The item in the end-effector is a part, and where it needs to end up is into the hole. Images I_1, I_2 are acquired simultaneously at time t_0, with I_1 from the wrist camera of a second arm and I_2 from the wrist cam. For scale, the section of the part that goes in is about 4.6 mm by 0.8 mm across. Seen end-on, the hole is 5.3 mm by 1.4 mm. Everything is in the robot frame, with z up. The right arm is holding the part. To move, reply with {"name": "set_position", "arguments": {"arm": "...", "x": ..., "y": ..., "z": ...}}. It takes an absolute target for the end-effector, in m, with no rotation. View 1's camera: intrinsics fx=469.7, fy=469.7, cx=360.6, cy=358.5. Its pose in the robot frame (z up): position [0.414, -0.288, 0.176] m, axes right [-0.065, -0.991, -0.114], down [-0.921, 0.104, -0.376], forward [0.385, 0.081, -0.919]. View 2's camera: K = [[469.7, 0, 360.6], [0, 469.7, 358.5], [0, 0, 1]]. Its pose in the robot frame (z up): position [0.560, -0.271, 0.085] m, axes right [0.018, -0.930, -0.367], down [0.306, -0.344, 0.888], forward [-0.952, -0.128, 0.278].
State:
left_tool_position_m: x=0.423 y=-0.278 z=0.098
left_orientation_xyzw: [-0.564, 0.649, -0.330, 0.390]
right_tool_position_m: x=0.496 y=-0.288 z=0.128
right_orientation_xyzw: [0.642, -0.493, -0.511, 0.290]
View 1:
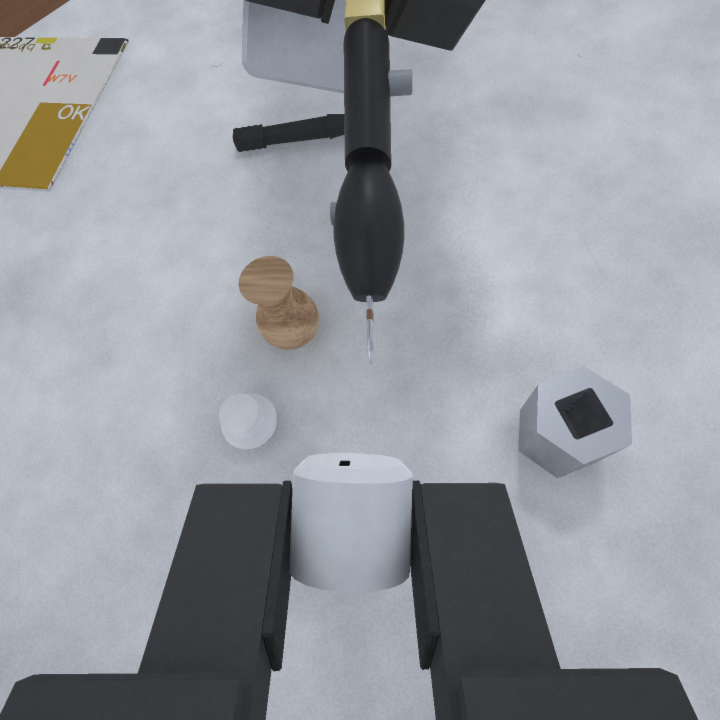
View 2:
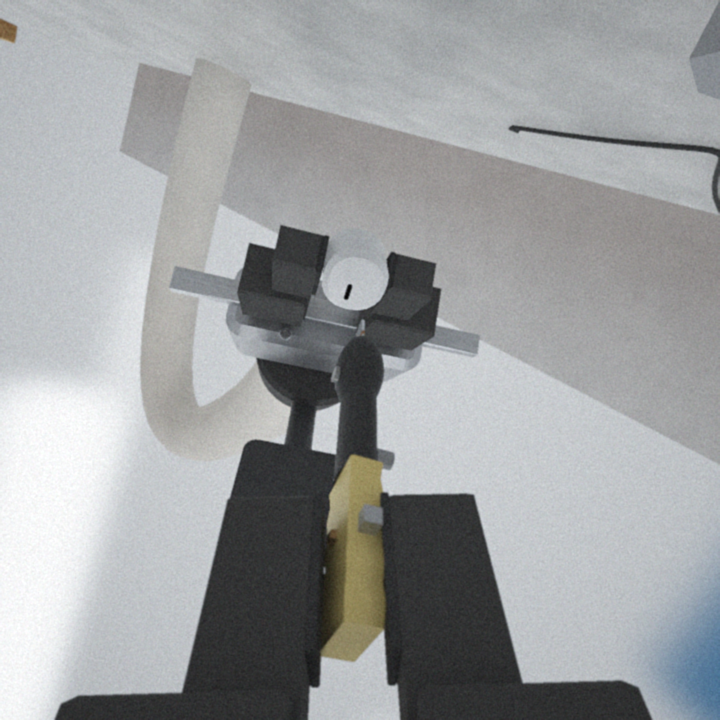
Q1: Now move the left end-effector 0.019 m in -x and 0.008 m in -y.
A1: {"name": "set_position", "arguments": {"arm": "left", "x": 0.404, "y": -0.286, "z": 0.098}}

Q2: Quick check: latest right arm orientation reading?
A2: [0.642, -0.493, -0.511, 0.290]
